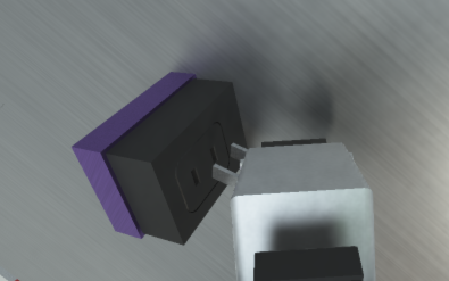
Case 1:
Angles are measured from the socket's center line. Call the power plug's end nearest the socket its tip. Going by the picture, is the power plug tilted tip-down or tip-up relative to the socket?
tip-up
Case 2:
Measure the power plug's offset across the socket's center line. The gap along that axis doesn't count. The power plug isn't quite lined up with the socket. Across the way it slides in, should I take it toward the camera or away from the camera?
toward
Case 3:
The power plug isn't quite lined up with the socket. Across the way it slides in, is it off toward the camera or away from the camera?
away
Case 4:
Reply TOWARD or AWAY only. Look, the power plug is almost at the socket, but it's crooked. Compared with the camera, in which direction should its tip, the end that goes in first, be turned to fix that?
AWAY
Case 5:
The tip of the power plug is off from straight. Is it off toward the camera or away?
toward
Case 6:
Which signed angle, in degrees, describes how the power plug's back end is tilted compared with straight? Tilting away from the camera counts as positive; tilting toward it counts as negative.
+10.7°
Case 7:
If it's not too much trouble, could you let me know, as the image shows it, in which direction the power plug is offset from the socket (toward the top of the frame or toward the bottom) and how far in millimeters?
Toward the top of the frame, 3 mm
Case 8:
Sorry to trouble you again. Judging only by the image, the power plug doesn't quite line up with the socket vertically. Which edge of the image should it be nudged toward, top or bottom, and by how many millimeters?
Bottom, 3 mm
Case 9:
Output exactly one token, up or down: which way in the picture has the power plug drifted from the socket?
up
